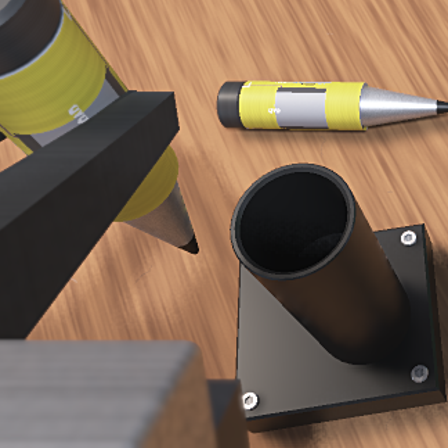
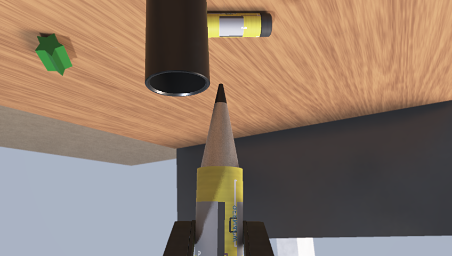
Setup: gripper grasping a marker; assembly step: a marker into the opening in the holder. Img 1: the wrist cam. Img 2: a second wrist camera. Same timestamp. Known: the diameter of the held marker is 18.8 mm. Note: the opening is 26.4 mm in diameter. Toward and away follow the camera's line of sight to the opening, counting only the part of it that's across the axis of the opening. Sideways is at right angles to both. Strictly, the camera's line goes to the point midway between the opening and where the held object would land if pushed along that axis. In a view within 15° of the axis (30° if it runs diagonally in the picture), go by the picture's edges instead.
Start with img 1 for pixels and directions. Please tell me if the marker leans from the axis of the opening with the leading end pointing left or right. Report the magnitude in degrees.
Left, 3 degrees
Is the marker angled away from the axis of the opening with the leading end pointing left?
Yes
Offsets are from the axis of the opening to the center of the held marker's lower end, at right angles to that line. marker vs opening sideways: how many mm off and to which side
21 mm, left
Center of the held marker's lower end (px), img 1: (195, 250)
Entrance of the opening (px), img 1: (292, 218)
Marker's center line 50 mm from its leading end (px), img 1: (102, 147)
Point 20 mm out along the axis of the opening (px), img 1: (266, 182)
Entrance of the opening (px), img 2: (177, 85)
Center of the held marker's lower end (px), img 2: (220, 84)
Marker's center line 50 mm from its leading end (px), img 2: (219, 198)
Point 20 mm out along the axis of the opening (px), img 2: (178, 125)
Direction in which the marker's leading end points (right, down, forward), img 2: [0.01, -0.96, 0.26]
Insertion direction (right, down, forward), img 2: [-0.05, -0.96, 0.27]
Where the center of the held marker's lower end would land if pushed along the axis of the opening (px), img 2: (220, 74)
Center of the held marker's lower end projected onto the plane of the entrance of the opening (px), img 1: (202, 257)
